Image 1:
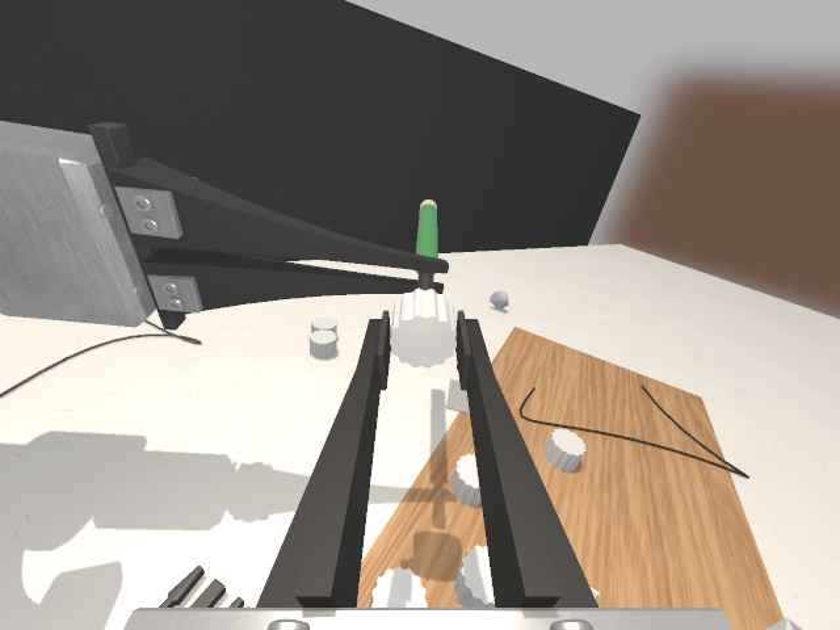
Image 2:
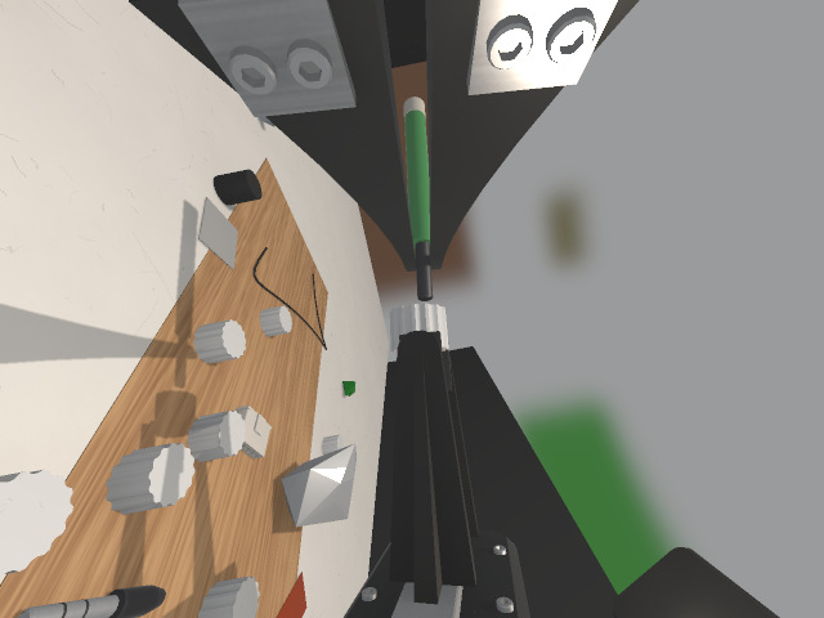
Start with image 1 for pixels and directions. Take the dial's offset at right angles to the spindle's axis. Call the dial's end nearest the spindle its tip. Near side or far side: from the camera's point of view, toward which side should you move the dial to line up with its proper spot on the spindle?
Near side

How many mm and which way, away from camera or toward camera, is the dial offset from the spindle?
4 mm away from the camera.

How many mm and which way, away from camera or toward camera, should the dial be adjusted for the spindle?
4 mm toward the camera.
